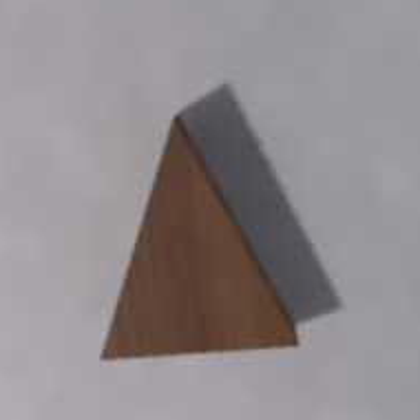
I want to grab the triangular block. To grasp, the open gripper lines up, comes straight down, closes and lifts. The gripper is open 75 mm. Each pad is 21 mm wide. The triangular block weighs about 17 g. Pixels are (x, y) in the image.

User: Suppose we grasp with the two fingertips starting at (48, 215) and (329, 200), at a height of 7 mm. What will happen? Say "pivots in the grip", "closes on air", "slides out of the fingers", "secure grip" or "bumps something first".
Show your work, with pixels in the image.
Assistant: Way in: clear.
The fingers overlap it by 10 mm from their tips.
Width at the pads: 30 mm
Once gripped, the pads press on it about 25° from head-on.
Weight: about 17 g
Center of mass: (192, 274), 17 mm horizontally from the middle of where it's gripped
The pads can hold that.
Answer: secure grip
